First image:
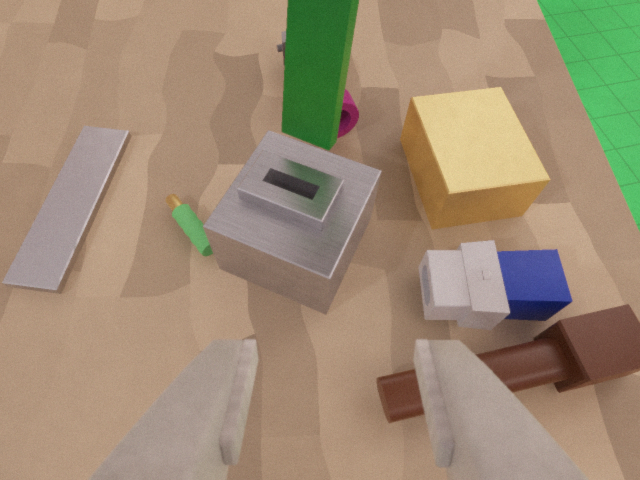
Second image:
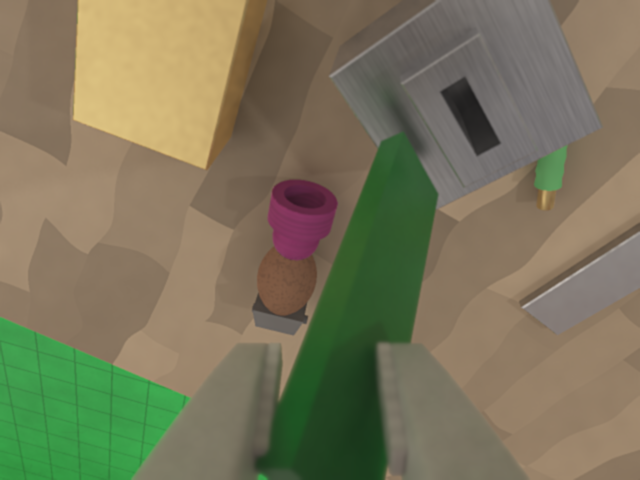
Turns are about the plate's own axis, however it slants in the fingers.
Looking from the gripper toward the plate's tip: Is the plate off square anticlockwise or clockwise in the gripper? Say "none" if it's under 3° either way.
Anticlockwise

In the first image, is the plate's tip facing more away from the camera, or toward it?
Away

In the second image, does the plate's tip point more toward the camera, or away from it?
Away

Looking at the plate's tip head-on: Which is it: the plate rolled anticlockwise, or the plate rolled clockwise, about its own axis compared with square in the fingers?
Clockwise
